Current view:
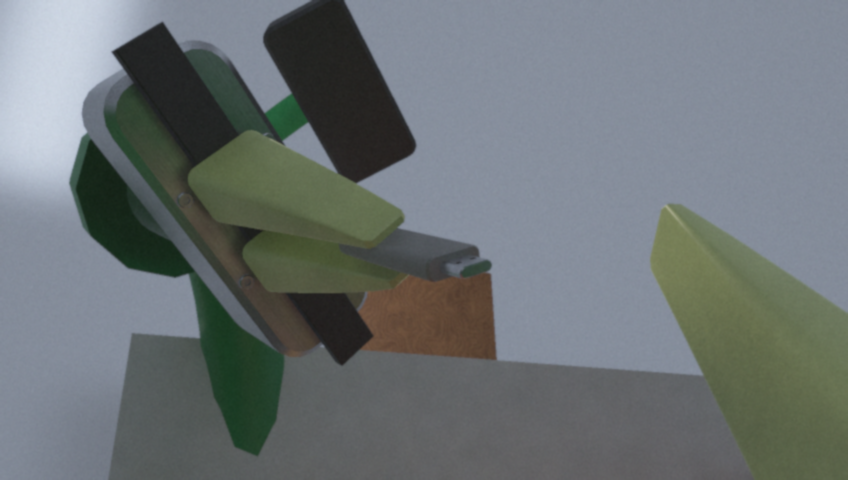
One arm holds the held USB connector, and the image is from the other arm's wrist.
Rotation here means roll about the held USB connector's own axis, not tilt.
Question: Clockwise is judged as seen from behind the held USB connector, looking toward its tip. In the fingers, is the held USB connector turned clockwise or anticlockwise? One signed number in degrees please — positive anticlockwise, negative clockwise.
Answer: 25
